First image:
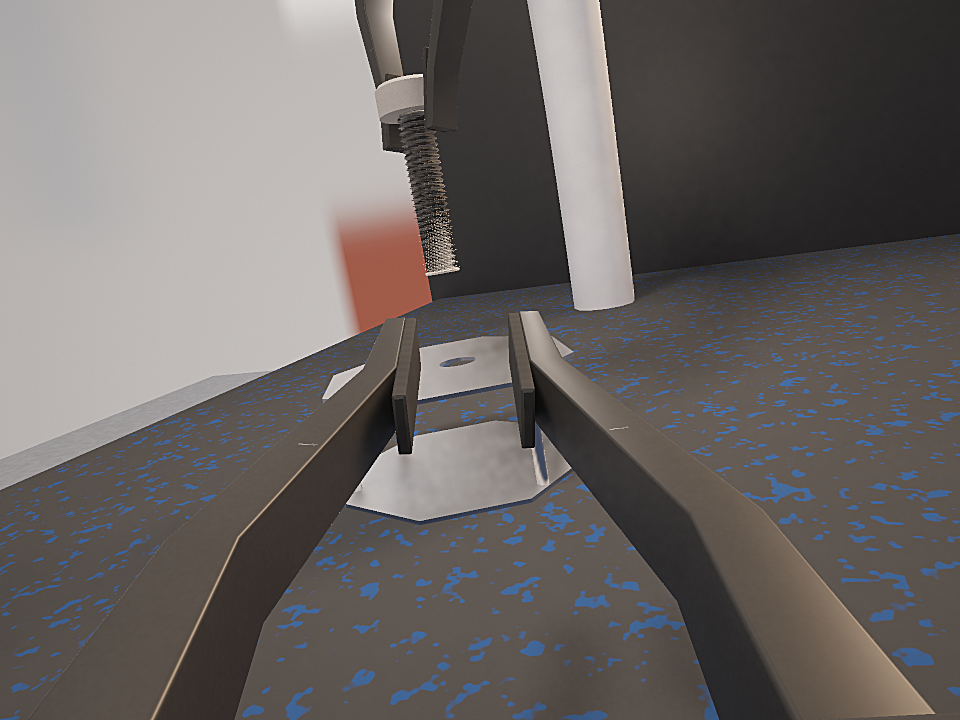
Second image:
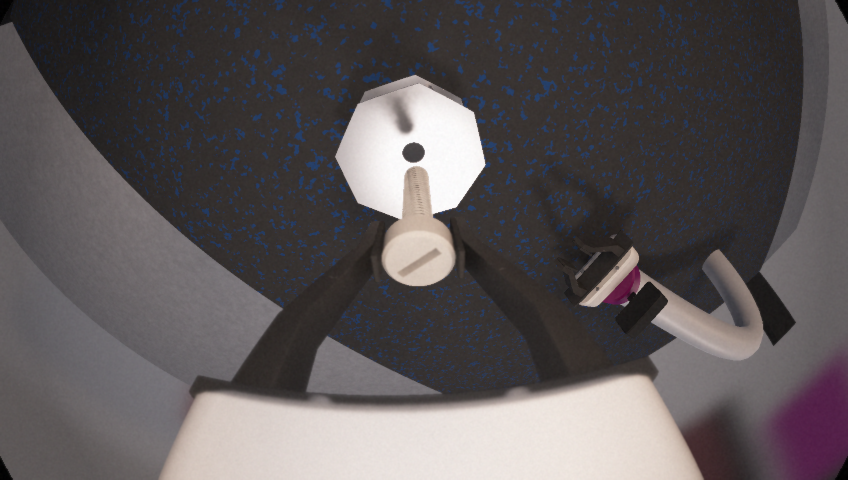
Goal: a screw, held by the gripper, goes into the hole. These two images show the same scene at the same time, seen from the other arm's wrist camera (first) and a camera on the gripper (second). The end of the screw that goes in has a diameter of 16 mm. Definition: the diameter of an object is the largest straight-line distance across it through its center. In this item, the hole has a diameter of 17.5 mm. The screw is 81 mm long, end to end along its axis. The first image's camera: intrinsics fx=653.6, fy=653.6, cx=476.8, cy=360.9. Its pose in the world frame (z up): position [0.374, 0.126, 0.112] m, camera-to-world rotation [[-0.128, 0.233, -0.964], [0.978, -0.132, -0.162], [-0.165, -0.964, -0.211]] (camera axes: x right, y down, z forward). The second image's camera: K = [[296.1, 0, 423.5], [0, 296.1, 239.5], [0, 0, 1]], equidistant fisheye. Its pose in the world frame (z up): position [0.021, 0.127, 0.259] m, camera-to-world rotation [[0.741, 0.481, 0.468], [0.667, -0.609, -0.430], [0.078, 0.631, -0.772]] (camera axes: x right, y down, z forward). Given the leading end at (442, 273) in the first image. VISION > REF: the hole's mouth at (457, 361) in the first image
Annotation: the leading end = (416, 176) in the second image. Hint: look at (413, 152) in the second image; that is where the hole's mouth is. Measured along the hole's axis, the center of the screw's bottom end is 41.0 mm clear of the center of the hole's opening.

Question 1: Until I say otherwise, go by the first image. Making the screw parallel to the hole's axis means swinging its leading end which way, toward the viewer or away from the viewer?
away
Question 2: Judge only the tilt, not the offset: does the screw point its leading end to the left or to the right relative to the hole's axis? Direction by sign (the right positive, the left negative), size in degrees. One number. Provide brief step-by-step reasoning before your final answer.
Leading end at (442, 273)
50 mm back along its center line: (422, 158)
If it were straight, that would be at (422, 158)
The difference has a component of 0.2 px to the left
At about 2.31 px/mm, that's 0.2 / 2.31 = 0.1 mm
Its back end leans asin(0.1 / 50) = 0° that way
Answer: 0
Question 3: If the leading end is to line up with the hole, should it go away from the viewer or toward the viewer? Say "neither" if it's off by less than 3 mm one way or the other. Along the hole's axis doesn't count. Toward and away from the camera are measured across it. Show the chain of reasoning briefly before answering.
The first image: leading end at (442, 273), hole at (457, 361)
The second image: leading end at (416, 176), hole at (413, 152)
Let g be the gap along the axis, d the offset away from the first image's camera, and s the offset to the right in the first image
s ≈ 0.4 mm
In the first image it looks 40.2 mm out along the axis: 0.98 g + 0.21 d = 40.2
In the second image it looks -0.1 mm across the axis (right is positive): -0.81 d + 0.59 s = -0.1
Solving: g = 40.9 mm, d = 0.4 mm
Answer: neither
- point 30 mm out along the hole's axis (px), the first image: (446, 297)
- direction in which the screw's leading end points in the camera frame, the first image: [0.17, 0.97, 0.16]
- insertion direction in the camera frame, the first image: [0.16, 0.96, 0.21]
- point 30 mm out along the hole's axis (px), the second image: (415, 169)
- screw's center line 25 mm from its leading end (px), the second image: (416, 195)
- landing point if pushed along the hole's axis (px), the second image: (413, 152)
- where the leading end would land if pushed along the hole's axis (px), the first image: (458, 361)
